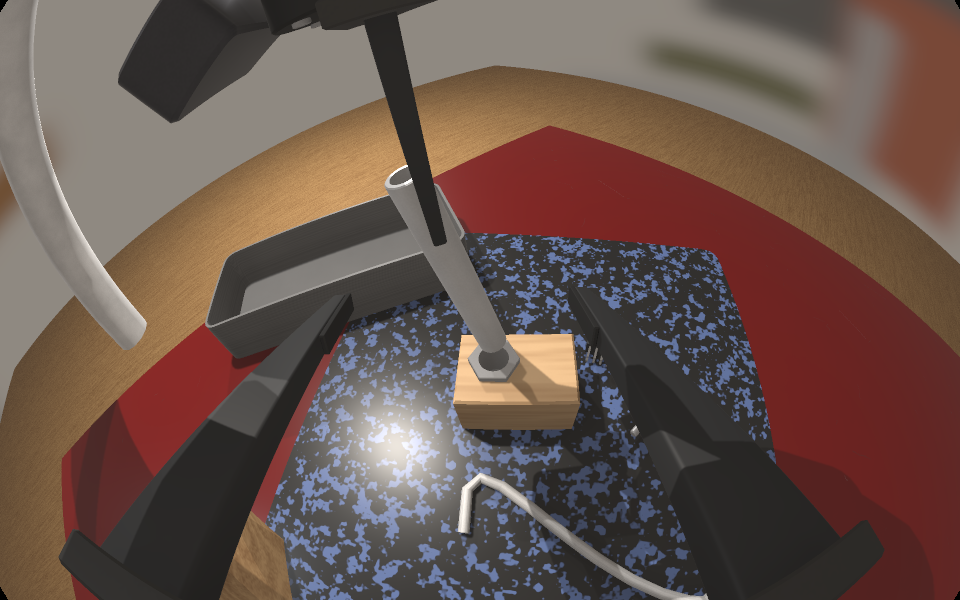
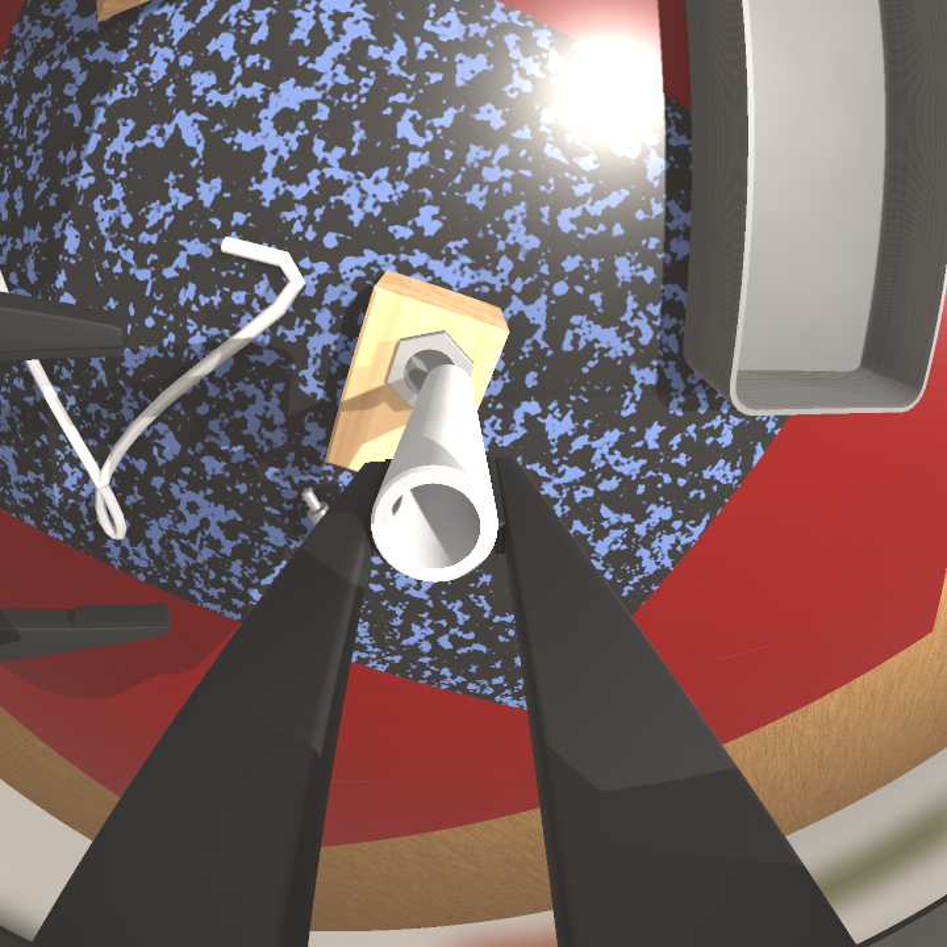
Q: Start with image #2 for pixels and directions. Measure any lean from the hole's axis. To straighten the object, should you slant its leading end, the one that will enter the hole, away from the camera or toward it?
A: toward
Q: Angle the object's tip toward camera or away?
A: toward
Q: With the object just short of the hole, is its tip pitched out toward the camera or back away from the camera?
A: Back away from the camera
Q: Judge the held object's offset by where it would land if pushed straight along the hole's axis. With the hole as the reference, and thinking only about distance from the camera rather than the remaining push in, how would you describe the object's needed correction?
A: Closer to the camera
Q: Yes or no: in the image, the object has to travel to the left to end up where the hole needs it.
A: Yes
